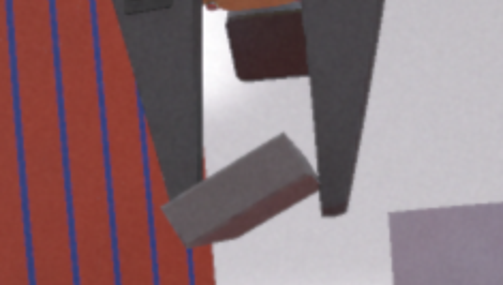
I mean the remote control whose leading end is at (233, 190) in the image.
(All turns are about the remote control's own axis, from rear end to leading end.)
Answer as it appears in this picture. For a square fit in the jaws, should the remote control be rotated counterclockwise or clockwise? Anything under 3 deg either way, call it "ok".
Clockwise
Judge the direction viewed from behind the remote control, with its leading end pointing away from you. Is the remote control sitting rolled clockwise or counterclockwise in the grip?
Clockwise
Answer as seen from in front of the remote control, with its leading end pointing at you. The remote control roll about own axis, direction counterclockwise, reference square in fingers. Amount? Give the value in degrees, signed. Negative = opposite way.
26
